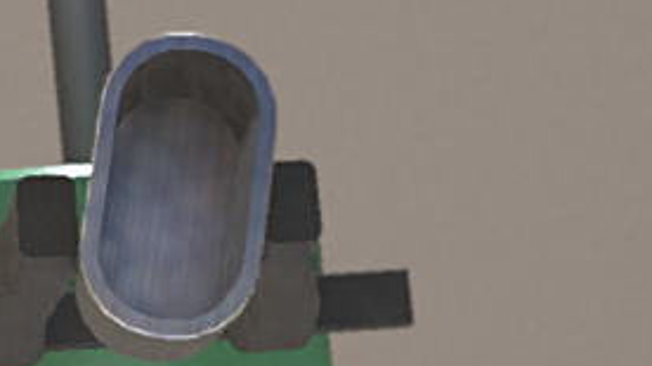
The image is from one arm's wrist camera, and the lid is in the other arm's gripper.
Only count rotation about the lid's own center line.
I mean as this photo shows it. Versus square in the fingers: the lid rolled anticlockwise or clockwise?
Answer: clockwise
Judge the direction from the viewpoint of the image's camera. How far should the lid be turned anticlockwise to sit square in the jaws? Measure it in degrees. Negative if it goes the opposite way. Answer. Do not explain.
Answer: 11
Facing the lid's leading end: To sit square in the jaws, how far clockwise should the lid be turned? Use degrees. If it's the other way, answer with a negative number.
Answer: -11
